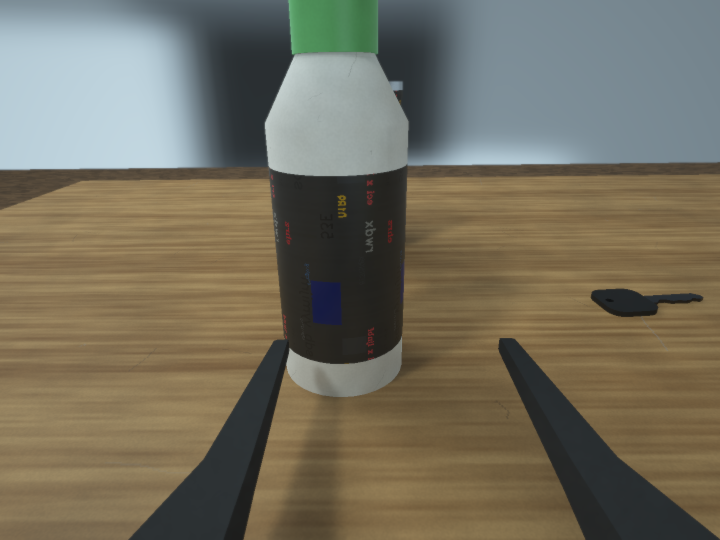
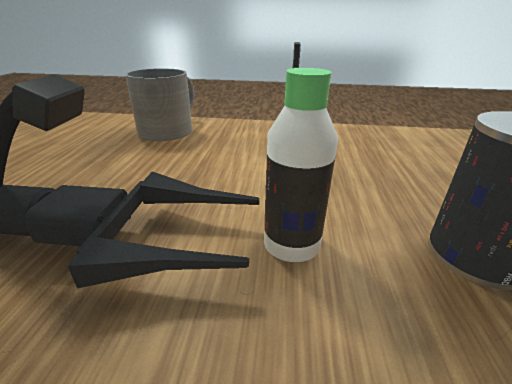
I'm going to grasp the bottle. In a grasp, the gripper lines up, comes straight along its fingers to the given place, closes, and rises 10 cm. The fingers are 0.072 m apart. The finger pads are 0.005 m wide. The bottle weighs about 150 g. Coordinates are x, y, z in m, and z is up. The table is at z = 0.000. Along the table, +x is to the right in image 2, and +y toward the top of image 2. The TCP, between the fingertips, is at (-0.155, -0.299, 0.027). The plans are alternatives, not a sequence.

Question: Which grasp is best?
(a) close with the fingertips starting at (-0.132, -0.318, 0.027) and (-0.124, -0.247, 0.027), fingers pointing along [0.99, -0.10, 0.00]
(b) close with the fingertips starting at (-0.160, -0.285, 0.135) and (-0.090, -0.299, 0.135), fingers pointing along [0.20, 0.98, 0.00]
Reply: (a)

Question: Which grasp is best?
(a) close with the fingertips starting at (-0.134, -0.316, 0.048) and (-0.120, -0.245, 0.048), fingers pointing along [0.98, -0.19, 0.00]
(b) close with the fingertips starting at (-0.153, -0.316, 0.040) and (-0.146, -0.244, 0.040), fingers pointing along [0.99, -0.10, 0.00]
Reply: (a)

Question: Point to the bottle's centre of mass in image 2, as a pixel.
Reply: (297, 182)

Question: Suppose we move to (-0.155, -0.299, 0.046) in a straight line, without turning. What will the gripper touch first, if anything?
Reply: Nothing

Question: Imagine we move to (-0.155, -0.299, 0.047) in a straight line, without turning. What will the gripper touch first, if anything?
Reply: Nothing
